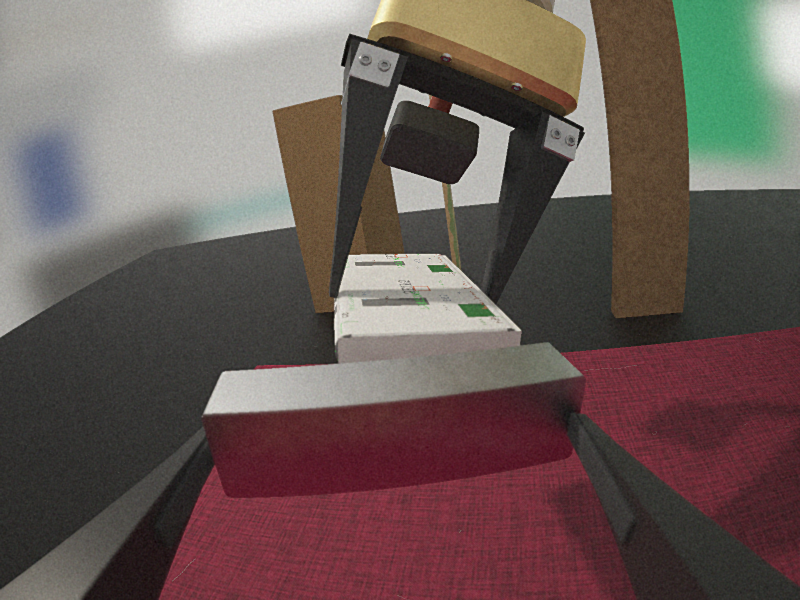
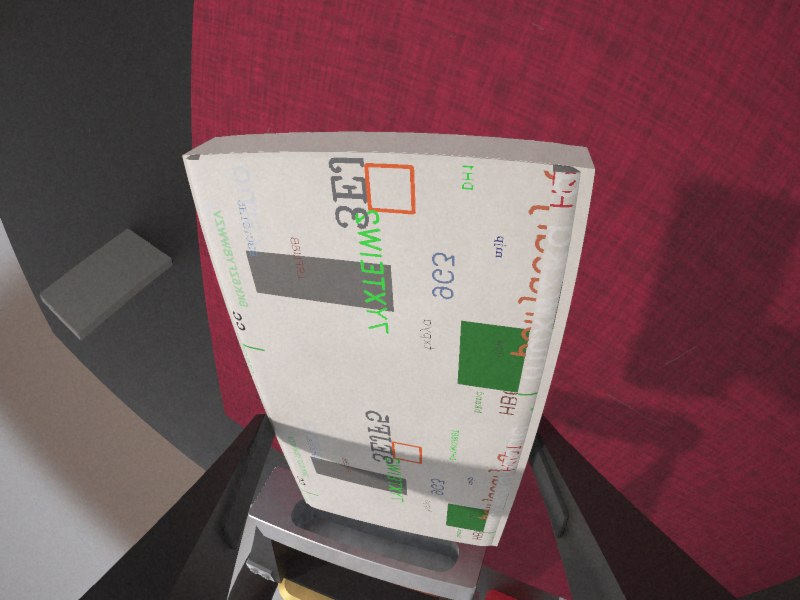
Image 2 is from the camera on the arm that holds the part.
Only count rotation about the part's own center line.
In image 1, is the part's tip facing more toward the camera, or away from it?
toward

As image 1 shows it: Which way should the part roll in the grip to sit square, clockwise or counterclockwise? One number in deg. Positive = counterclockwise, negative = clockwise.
-17

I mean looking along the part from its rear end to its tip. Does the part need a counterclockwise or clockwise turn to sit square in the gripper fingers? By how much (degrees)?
17 degrees counterclockwise
